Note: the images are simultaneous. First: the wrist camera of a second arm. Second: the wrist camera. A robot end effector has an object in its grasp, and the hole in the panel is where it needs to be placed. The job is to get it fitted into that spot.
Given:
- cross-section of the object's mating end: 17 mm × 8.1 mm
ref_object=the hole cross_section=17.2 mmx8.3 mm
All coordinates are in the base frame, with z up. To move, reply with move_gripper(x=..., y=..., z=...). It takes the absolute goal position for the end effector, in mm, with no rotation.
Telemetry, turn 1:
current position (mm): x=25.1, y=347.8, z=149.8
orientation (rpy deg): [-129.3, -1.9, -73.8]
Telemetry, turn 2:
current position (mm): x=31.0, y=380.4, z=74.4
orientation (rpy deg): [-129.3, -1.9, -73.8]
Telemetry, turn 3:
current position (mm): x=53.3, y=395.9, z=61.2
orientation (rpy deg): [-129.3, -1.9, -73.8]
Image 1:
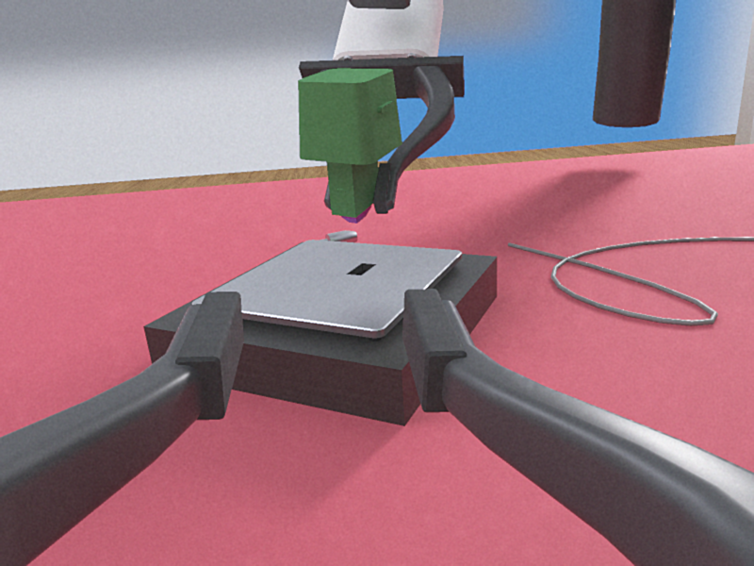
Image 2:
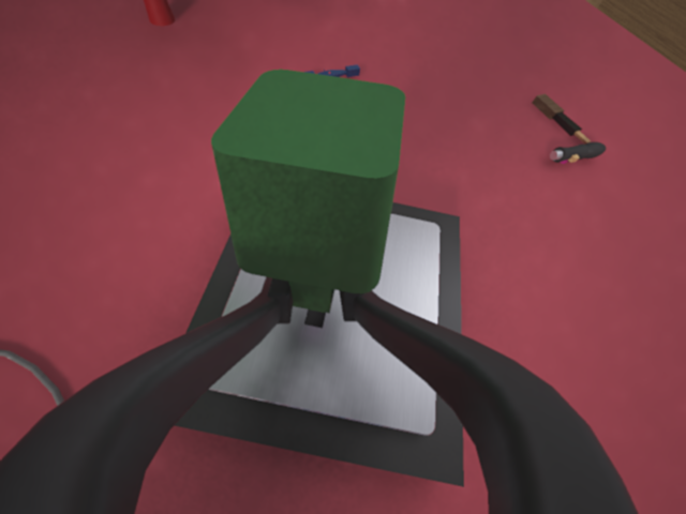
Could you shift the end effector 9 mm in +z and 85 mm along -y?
move_gripper(x=53.3, y=310.9, z=70.2)

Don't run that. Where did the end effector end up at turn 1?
x=25.1, y=347.8, z=149.8

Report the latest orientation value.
[-129.3, -1.9, -73.8]
